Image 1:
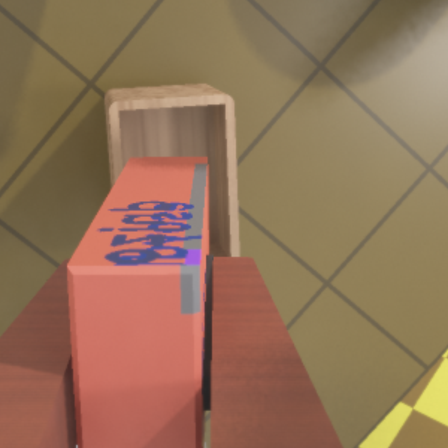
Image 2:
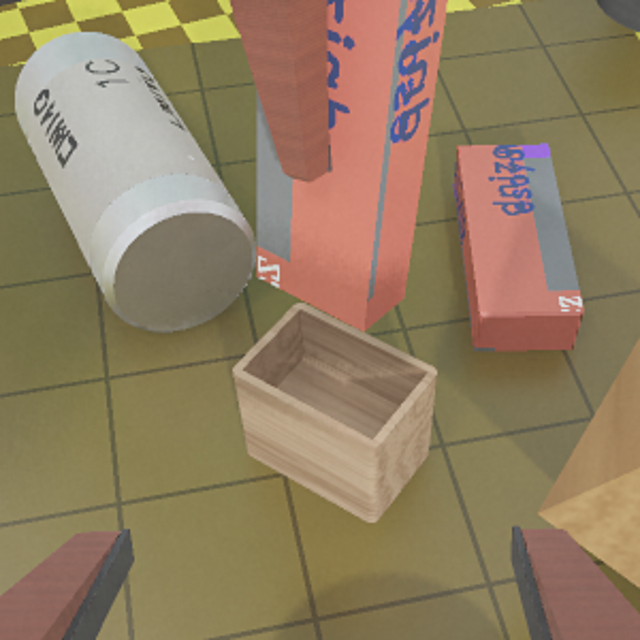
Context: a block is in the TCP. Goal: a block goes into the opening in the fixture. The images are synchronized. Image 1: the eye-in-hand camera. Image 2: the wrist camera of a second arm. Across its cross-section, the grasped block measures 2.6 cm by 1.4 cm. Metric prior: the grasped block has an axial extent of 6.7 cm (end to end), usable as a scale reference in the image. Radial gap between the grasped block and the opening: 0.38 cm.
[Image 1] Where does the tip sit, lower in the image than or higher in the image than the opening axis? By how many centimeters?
Lower, 0.3 cm
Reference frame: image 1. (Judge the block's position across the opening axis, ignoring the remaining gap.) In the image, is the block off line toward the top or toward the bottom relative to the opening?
Toward the bottom
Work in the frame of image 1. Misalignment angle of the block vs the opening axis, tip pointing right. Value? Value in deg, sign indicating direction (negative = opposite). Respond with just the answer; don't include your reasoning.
9
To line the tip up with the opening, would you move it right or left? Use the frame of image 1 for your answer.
Right
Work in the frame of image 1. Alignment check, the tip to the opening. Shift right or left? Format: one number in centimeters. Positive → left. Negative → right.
-0.3
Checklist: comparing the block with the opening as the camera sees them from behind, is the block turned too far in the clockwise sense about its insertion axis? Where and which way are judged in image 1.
Yes
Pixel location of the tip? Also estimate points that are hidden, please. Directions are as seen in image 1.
(170, 225)
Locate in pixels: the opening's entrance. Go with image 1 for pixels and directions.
(176, 188)
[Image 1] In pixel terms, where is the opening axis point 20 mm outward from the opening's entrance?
(189, 210)
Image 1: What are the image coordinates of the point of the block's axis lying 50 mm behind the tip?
(149, 324)
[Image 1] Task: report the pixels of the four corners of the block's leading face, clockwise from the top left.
(135, 160), (203, 160), (205, 287), (139, 288)
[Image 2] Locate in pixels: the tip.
(330, 290)
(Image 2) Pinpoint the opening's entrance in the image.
(334, 371)
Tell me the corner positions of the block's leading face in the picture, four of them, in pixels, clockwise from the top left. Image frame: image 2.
(262, 279), (301, 252), (398, 301), (362, 331)
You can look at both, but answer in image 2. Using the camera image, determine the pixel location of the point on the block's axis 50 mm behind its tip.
(349, 29)
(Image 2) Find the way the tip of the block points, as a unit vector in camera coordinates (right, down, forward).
[-0.09, 0.65, 0.76]
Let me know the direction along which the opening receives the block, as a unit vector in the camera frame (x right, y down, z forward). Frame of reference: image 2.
[0.00, 0.54, 0.84]
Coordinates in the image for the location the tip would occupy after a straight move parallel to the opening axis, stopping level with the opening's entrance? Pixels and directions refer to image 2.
(333, 355)
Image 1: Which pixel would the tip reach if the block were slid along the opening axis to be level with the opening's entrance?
(160, 203)
